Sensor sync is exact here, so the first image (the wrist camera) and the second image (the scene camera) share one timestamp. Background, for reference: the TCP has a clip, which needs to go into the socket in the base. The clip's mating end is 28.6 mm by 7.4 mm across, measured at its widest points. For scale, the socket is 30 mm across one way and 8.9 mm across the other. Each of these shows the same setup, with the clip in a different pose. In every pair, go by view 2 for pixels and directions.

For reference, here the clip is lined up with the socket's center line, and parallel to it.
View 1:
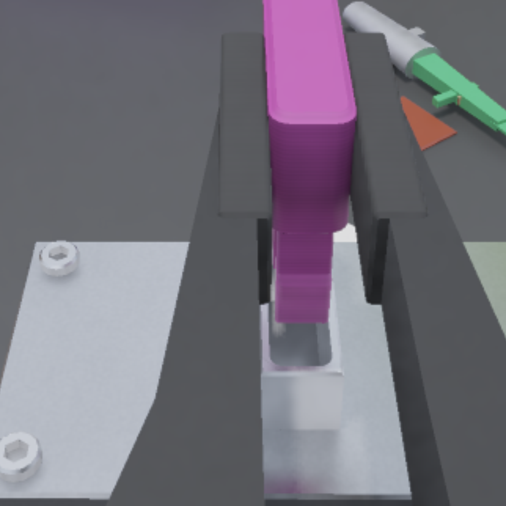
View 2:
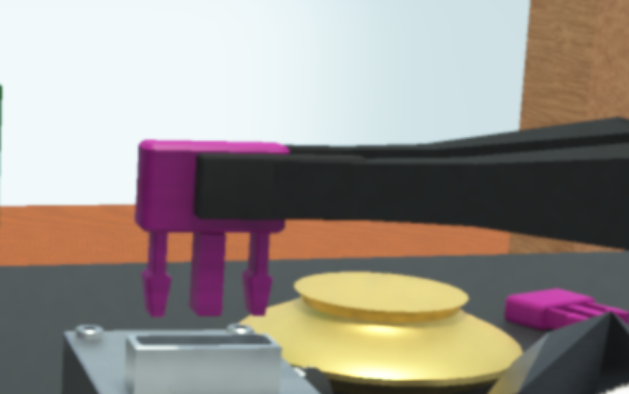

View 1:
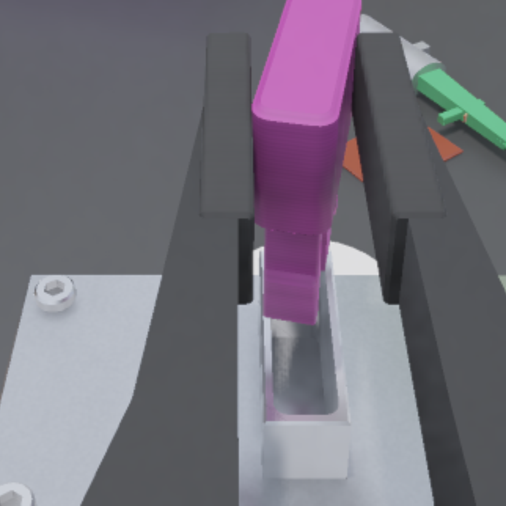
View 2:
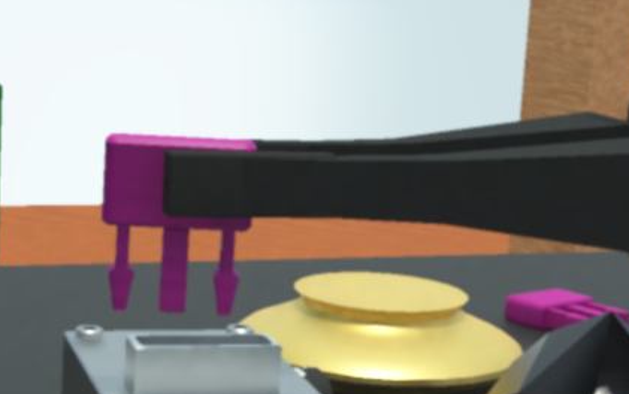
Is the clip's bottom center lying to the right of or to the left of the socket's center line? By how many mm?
left, 7.4 mm
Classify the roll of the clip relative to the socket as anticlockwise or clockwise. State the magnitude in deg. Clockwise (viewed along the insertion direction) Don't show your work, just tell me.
clockwise, 12°
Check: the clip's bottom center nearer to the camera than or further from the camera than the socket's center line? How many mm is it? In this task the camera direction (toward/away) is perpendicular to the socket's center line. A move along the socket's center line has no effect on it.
nearer, 1.3 mm
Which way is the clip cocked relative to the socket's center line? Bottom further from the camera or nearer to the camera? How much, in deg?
0°
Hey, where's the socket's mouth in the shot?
(203,340)
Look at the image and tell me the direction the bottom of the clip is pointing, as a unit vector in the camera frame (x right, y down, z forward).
[-0.06, 0.98, 0.18]

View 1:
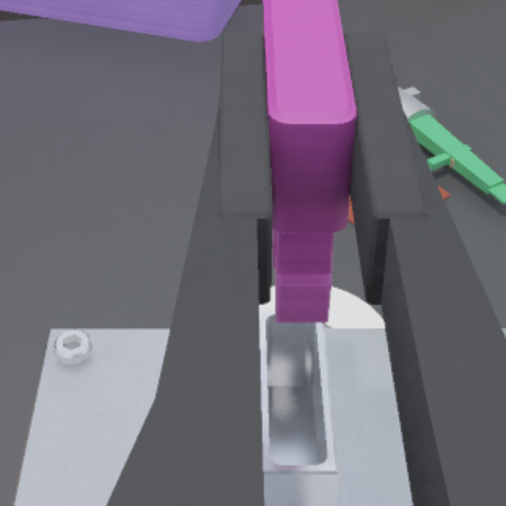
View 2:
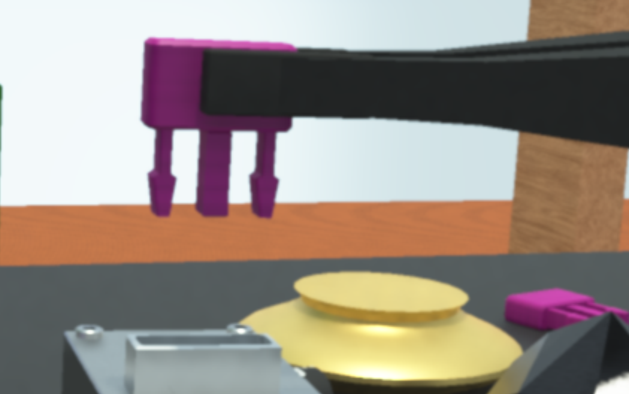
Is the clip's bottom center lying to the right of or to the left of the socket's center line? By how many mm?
right, 0.2 mm
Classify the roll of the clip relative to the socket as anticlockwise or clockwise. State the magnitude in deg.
0°
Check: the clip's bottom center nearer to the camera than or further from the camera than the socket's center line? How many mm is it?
nearer, 0.2 mm
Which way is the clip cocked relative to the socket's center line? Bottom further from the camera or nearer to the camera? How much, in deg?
0°
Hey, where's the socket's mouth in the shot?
(203,340)
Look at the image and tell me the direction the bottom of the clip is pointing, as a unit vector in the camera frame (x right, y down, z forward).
[-0.05, 0.98, 0.17]
